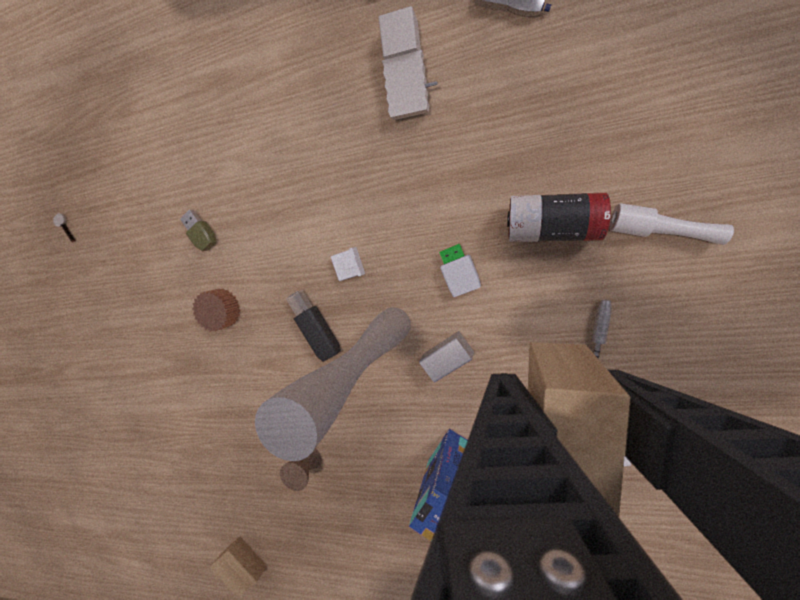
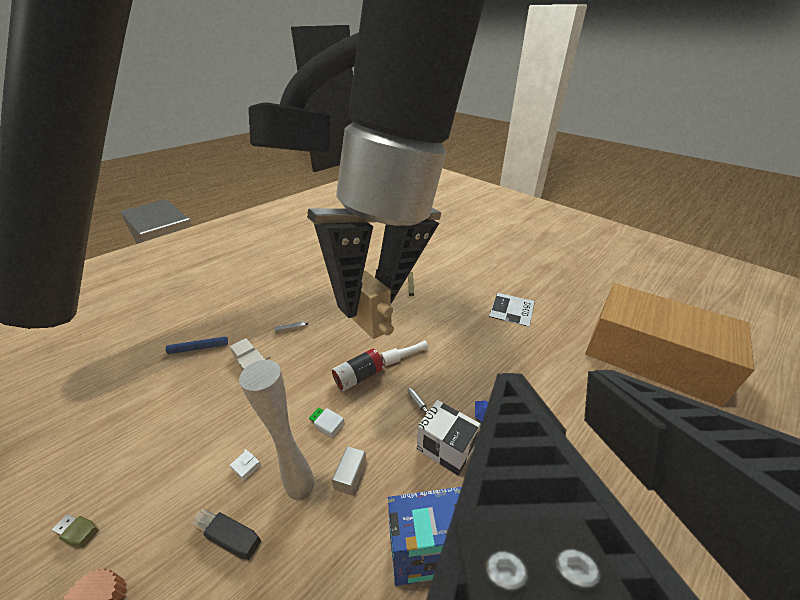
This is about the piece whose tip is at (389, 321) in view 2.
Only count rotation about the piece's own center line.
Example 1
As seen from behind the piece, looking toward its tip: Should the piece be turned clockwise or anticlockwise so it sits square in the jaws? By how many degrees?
anticlockwise, 14°
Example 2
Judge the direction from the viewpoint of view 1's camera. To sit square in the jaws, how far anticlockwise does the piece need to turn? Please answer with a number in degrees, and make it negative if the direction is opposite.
14
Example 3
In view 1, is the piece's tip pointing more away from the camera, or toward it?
away
